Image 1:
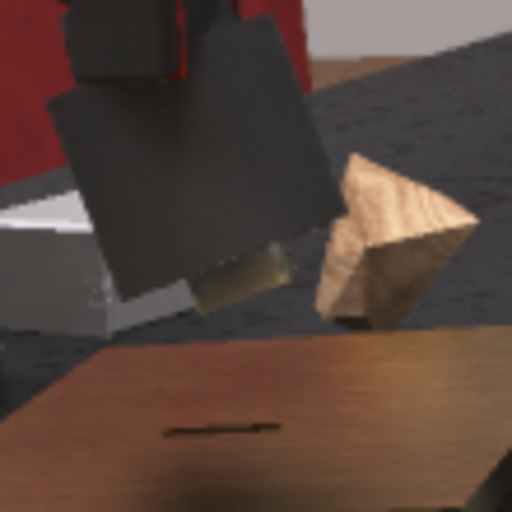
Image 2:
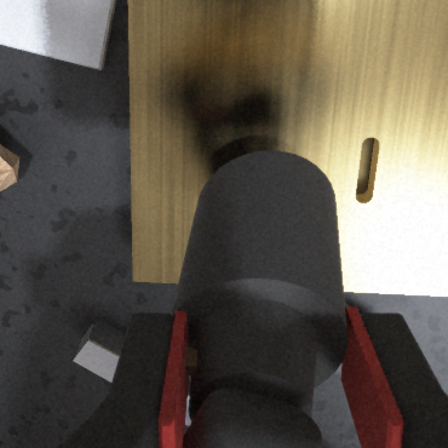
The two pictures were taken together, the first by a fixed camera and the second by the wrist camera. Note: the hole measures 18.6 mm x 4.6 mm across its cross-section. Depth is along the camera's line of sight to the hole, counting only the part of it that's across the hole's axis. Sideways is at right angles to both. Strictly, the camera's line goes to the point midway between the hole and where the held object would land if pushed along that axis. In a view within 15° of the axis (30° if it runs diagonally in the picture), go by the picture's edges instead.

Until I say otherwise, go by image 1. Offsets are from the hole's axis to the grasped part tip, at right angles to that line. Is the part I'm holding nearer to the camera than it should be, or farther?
It's farther than it should be.

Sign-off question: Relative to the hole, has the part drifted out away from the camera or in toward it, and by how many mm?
Out away from the camera, 26.2 mm

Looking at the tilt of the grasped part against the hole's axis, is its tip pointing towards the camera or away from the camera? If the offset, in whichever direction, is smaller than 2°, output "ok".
Towards

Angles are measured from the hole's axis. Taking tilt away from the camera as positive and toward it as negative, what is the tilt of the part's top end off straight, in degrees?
+10°

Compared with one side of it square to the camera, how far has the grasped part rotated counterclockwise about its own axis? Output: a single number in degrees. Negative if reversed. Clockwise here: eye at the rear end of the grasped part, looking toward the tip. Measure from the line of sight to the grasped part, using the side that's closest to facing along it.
-34

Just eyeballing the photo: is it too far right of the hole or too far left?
It's too far right.

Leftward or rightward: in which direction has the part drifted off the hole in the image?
Rightward

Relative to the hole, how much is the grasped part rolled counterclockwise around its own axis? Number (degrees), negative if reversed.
-16

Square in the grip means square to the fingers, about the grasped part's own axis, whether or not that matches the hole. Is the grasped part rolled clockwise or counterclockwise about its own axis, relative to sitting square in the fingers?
Clockwise

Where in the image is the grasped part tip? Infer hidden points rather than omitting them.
(249,296)

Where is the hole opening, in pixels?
(221,429)

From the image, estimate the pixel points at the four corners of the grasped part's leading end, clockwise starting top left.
(199,316), (212,311), (301,276), (288,281)

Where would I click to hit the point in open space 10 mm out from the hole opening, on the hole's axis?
(214,358)

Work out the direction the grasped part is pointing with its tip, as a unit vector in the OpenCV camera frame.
[0.36, 0.93, -0.07]

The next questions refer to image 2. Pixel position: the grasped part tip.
(265,196)

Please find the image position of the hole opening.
(367,171)

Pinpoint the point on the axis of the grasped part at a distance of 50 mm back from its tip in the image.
(247,429)

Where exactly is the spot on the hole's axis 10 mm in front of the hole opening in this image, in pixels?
(377,188)

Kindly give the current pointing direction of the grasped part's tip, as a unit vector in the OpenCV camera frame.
[0.12, -0.55, 0.83]

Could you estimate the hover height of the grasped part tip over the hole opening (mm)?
13.3 mm

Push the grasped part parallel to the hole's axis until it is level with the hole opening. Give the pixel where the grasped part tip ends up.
(262,173)

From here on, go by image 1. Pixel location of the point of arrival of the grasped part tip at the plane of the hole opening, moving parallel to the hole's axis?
(259,386)

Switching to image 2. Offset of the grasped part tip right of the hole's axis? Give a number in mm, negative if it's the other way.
-25.4

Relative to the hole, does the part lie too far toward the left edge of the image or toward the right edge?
It lies too far toward the left edge.
